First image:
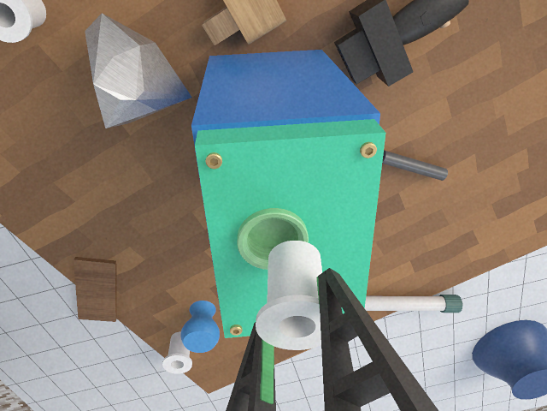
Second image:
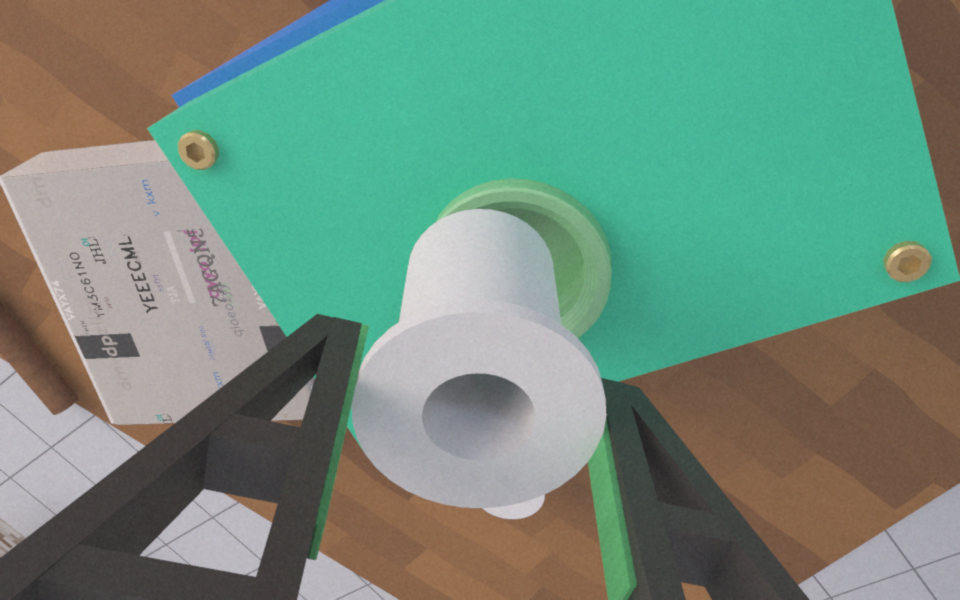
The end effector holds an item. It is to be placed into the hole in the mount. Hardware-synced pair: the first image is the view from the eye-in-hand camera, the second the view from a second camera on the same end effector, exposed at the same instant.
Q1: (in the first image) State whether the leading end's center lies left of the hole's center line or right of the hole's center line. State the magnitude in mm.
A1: right, 6.5 mm

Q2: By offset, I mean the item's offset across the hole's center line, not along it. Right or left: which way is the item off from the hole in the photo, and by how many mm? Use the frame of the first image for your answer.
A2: Right, 6.5 mm

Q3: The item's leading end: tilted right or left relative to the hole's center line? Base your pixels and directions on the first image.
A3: right

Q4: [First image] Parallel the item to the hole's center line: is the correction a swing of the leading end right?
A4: no

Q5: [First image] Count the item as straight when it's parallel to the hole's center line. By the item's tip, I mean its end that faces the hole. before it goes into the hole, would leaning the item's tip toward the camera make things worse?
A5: yes

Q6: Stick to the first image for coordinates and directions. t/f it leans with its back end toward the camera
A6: false

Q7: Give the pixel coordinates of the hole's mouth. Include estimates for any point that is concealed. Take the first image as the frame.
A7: [273, 243]

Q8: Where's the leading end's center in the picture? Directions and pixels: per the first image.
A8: [294, 259]

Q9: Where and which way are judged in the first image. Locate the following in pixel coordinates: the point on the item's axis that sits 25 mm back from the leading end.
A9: [297, 321]

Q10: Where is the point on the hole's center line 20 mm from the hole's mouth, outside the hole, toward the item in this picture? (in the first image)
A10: [278, 281]

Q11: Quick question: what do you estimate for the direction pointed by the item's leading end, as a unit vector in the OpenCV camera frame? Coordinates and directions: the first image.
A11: [0.01, -0.63, 0.78]

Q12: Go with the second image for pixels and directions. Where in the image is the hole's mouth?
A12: [514, 277]

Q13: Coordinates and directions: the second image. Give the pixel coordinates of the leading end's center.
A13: [480, 274]

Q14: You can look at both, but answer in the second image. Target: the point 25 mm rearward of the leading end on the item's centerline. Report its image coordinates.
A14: [478, 405]

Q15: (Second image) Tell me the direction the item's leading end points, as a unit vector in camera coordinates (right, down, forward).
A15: [0.01, -0.54, 0.84]

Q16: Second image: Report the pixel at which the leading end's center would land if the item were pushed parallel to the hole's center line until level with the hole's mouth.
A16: [492, 238]

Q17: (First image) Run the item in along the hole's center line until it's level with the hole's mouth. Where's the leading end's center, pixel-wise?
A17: [290, 241]

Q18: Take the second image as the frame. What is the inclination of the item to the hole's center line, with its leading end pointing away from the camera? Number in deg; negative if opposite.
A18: 0
